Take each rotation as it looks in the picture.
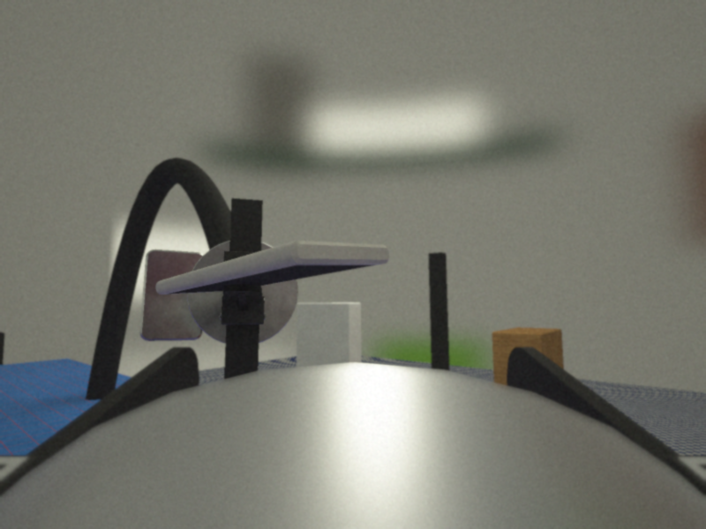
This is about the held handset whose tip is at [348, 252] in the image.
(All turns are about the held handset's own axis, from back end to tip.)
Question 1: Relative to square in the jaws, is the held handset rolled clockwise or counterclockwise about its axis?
counterclockwise
